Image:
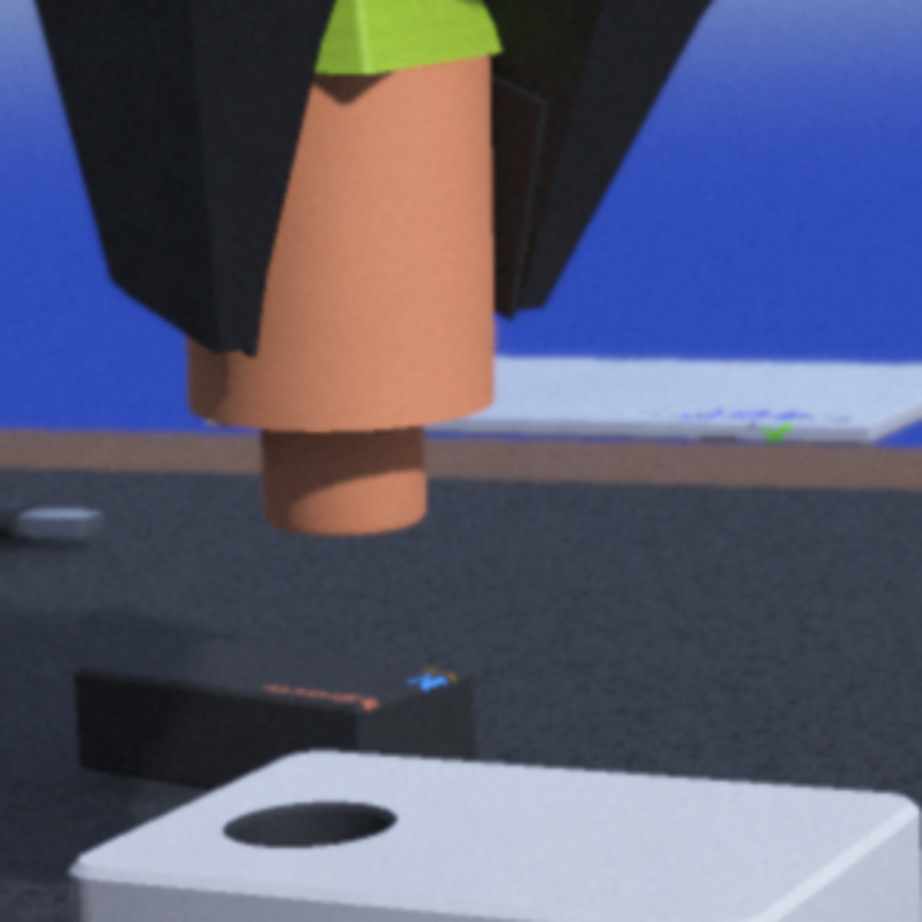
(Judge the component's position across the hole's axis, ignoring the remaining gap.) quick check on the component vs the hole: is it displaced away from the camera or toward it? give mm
toward the camera, 6.0 mm

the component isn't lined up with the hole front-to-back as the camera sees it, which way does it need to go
back, away from the camera

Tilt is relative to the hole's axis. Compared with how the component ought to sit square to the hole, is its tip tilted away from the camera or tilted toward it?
Away from the camera

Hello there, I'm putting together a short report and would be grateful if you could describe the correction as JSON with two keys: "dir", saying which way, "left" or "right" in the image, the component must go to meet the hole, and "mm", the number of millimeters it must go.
{"dir": "left", "mm": 4.2}

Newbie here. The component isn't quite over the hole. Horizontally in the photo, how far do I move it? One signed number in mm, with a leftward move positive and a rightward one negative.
+4.2 mm

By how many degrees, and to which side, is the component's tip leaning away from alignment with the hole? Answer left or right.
1.6 degrees, left

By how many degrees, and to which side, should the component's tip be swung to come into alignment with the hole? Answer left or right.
1.6 degrees, right

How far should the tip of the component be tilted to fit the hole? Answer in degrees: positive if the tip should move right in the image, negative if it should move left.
+1.6°
